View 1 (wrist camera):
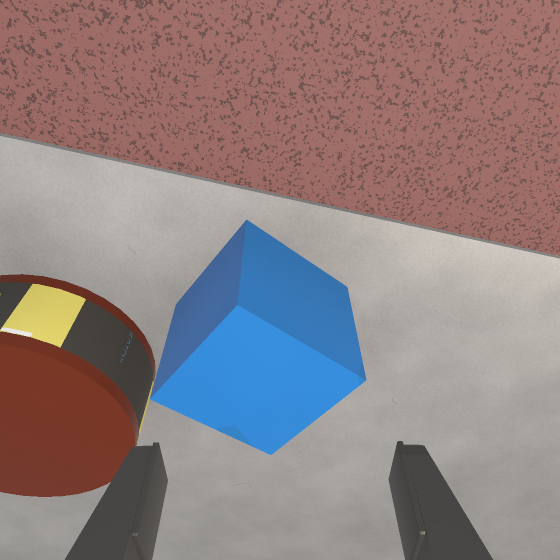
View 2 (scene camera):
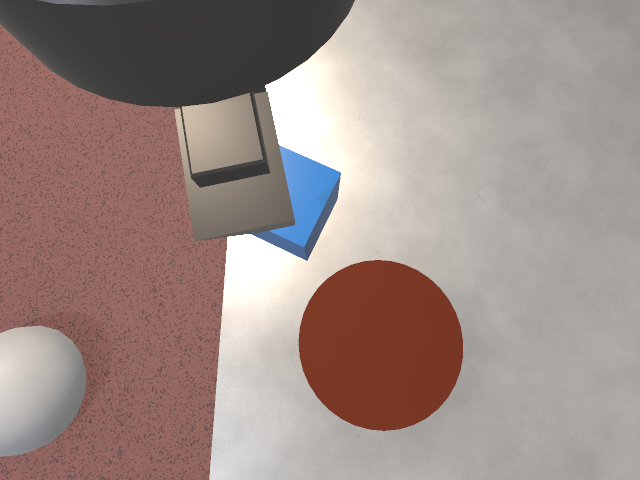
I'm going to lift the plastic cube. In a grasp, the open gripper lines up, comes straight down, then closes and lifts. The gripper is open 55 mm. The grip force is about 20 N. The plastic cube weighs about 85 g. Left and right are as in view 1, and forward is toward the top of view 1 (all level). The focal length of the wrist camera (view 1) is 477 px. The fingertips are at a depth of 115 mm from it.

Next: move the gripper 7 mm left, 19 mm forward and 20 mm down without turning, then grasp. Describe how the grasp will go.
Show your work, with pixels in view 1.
Open fingertips: (142, 346) and (360, 345)
Their height above the table: 53 mm
Way in: clear.
Between the pads: nothing. They close 7 mm short of it.
Answer: The fingers miss it, and close on air.
